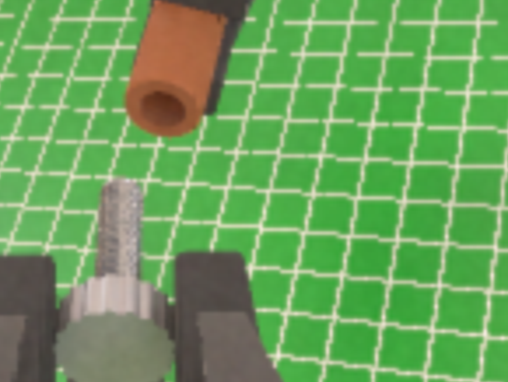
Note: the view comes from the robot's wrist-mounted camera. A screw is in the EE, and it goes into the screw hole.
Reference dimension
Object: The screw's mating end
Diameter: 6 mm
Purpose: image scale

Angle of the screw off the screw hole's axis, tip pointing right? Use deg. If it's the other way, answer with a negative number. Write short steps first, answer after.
Tip at (121, 192)
20 mm back along its center line: (116, 298)
If it were straight, that would be at (86, 309)
The difference has a component of 25.6 px right
At about 8.14 px/mm, that's 25.6 / 8.14 = 3.1 mm
Its tail end leans asin(3.1 / 20) = 9° that way, so its tip points left
Answer: -9

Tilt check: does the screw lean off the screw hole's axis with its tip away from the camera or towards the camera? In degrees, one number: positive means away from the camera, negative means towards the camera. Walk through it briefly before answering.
If it were straight, the screw would be seen about 49° from end-on
It's seen about 40° from end-on
Its tail end leans 49 - 40 = 9° towards the camera, so its tip points away from the camera
Answer: 9

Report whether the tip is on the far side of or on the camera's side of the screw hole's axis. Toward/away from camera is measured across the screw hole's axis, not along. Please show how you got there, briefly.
Tip at (121, 192), screw hole at (162, 109)
Gap along the axis ≈ 10.4 mm
Pushed straight in, it lands at (137, 140)
Its miss has a component of 36.0 px away from the camera
Scale that way ≈ 5.12 px/mm
Offset = 36.0 / 5.12 = 7.0 mm
Answer: Far side
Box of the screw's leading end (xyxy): [100, 176, 142, 209]
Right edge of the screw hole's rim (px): (185, 116)
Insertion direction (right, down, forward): [0.20, -0.75, 0.63]
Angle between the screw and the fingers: 16 deg
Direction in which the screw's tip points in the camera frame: [0.02, -0.67, 0.74]
